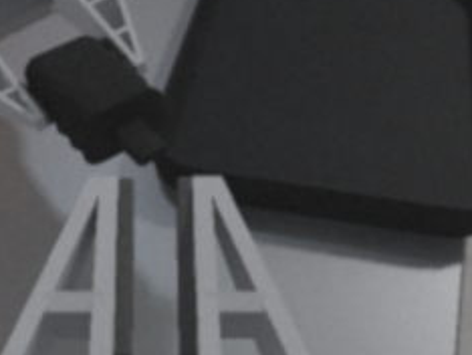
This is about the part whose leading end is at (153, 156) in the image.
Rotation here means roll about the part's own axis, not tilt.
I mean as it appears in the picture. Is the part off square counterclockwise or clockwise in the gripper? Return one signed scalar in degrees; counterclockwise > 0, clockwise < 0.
-7
